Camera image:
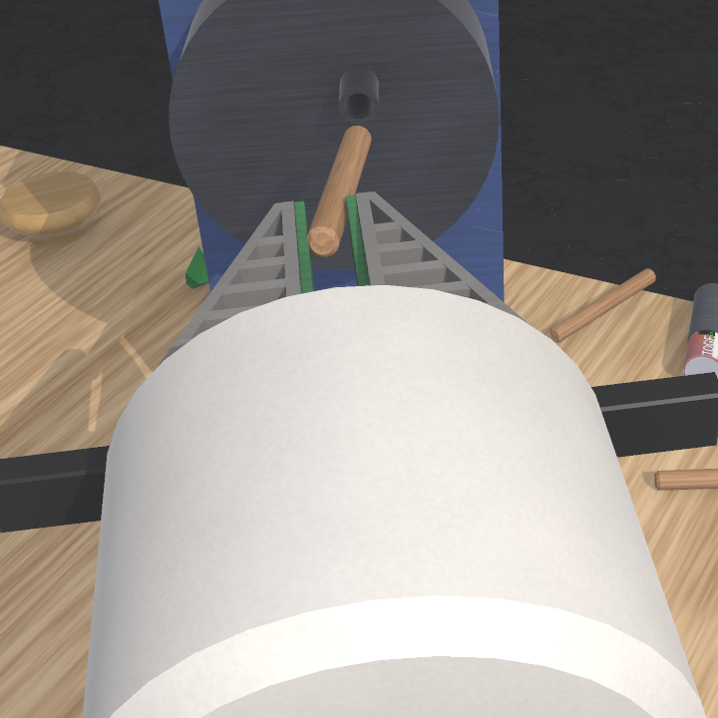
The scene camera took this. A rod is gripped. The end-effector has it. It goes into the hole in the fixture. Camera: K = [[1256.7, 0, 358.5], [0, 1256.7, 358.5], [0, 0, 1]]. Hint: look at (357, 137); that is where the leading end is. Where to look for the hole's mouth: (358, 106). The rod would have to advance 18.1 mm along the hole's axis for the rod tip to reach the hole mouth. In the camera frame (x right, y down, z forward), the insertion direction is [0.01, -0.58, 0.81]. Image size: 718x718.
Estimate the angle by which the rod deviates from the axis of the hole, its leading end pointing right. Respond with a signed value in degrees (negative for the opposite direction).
6
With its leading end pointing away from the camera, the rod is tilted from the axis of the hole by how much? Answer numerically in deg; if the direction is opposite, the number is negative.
5
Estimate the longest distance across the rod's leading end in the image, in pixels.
20 px
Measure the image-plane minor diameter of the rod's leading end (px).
19 px
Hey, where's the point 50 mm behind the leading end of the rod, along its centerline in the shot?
(328, 223)
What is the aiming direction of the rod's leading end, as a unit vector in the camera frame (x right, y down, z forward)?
[0.12, -0.50, 0.86]
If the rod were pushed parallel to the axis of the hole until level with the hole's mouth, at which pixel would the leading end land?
(358, 105)
